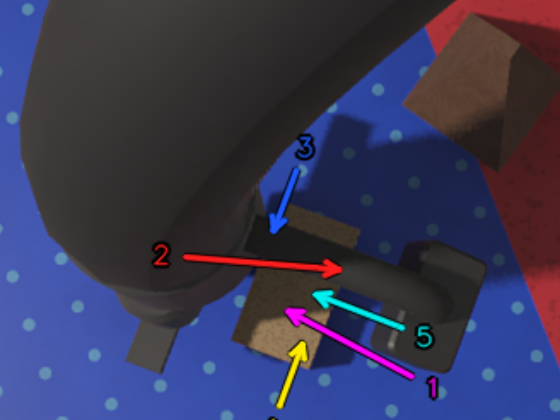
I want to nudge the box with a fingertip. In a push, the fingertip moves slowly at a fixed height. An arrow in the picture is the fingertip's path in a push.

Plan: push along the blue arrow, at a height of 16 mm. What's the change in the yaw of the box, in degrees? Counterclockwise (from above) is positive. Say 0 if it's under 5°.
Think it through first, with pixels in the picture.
The push goes from (296, 170) to (273, 230).
In the picture, it goes mostly down.
The center of mass is at (296, 286).
The push's line passes left of the center of mass.
Pushing down, left of the center of mass, turns it counterclockwise.
Answer: 12
